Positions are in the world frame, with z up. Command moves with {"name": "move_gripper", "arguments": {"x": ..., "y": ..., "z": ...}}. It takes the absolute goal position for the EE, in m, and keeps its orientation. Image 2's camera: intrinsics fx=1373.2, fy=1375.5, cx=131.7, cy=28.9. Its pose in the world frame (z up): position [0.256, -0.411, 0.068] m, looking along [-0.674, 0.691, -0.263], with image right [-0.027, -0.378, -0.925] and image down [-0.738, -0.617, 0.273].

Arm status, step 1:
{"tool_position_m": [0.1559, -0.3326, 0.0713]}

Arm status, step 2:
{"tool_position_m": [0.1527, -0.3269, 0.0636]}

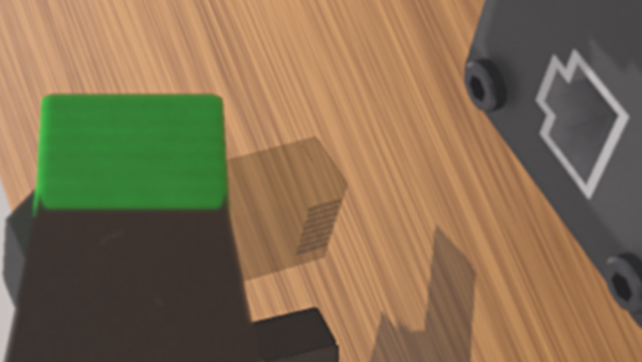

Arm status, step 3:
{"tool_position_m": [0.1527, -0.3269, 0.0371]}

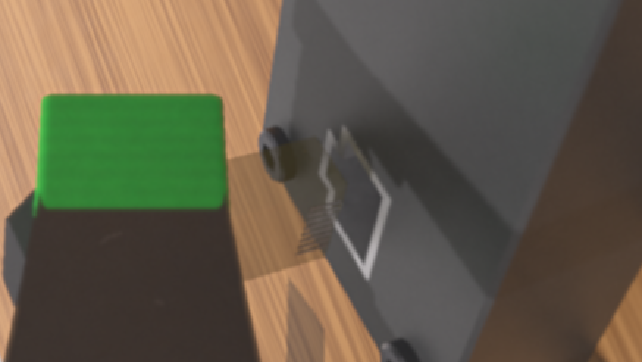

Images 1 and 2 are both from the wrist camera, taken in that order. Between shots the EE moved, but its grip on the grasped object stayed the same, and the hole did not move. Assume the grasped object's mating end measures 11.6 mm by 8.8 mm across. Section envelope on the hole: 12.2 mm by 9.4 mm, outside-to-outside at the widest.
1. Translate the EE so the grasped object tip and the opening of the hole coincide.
{"name": "move_gripper", "arguments": {"x": 0.1547, "y": -0.3305, "z": 0.0354}}
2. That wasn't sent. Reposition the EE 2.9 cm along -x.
{"name": "move_gripper", "arguments": {"x": 0.1237, "y": -0.3269, "z": 0.0371}}
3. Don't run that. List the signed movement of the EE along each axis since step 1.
[-0.0032, 0.0057, -0.0342]
